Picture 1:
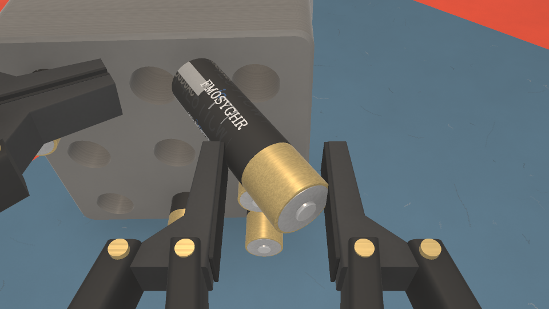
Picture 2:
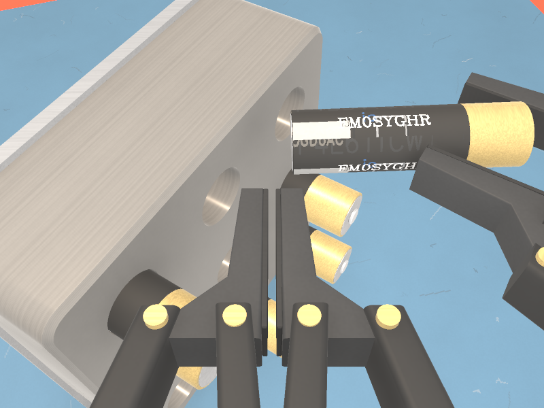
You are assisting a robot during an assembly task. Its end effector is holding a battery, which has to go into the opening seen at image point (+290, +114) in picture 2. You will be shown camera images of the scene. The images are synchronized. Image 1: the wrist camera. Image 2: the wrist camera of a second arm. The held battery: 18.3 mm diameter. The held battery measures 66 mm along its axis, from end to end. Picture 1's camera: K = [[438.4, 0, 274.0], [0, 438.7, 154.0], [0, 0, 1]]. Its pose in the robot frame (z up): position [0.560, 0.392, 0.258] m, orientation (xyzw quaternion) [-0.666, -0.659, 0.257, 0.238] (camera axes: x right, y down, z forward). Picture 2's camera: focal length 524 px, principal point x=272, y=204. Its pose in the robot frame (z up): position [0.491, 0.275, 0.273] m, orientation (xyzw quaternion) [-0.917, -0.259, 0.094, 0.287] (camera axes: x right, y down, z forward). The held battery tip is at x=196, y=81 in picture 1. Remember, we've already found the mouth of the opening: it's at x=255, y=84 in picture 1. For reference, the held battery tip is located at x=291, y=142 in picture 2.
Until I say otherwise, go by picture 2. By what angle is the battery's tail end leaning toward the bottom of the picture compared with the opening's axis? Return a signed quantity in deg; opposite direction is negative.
-25.3
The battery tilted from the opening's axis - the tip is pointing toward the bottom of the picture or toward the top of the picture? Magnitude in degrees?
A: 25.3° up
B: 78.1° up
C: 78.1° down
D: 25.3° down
D
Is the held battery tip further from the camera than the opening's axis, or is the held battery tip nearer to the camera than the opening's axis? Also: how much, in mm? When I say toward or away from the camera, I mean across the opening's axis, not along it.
nearer, 21.8 mm
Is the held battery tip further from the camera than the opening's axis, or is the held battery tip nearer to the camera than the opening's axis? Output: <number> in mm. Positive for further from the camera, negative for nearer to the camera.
-21.8
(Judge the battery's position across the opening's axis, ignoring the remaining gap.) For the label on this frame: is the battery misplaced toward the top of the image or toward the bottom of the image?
Bottom
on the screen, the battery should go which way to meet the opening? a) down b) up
b
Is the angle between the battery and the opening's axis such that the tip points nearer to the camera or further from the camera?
nearer
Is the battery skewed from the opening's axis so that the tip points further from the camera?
no
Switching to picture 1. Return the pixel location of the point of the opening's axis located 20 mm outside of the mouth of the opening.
x=254, y=120
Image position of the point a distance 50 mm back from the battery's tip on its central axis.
x=273, y=173
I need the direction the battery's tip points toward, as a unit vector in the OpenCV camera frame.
[-0.54, -0.62, 0.57]
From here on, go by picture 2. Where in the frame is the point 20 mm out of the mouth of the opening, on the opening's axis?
x=344, y=137
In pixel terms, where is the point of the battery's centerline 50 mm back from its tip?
x=466, y=136
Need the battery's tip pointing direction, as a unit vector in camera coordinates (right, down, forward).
[-1.00, 0.03, 0.02]
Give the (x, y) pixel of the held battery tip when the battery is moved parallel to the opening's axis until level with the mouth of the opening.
x=255, y=126
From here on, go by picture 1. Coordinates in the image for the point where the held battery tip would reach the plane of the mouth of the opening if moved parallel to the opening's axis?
x=199, y=60
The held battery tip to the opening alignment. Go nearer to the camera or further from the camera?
further
